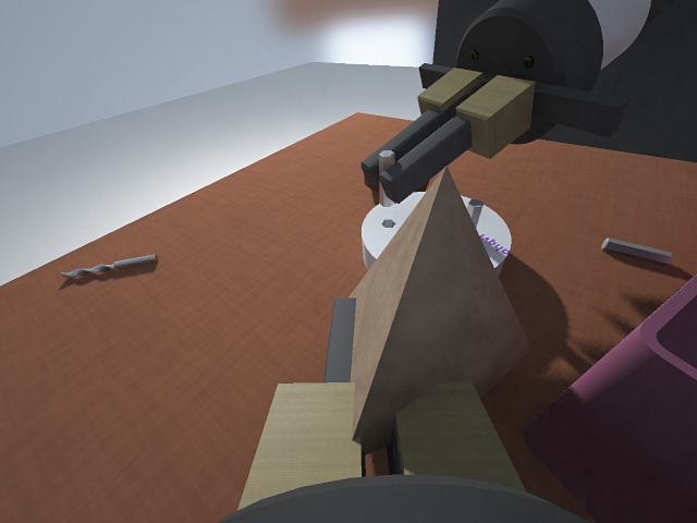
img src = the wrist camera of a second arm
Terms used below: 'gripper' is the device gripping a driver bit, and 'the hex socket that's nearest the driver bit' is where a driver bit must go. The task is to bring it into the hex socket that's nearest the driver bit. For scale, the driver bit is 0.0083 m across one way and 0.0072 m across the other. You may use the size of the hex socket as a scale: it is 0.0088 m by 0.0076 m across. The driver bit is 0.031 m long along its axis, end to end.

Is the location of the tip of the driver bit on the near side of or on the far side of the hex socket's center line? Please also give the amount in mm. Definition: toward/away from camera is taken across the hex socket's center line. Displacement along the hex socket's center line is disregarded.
near side, 1 mm
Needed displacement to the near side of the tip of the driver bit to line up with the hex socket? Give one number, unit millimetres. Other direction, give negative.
-1
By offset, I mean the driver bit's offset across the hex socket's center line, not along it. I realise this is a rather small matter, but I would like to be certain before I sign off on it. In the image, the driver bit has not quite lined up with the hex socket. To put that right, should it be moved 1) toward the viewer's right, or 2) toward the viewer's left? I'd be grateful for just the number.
1
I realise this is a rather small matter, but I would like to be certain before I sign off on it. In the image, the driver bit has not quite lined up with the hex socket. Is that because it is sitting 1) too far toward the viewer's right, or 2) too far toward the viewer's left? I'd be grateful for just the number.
2
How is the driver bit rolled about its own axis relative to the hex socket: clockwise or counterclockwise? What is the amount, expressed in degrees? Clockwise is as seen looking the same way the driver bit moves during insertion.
Unclear from this view: somewhere between 23° clockwise and 10° counterclockwise. I'd look again from closer, or from another side.
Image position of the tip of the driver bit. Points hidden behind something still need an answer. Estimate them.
(386, 204)
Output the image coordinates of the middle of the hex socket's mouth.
(388, 223)
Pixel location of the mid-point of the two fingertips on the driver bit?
(377, 184)
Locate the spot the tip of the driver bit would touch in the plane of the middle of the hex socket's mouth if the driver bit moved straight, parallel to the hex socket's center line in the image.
(386, 224)
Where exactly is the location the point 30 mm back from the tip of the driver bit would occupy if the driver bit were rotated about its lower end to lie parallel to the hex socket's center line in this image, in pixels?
(387, 154)
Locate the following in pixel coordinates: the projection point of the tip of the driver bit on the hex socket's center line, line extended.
(389, 203)
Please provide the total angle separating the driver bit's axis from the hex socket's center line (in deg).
0°
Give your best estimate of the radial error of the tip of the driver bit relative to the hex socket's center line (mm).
2 mm
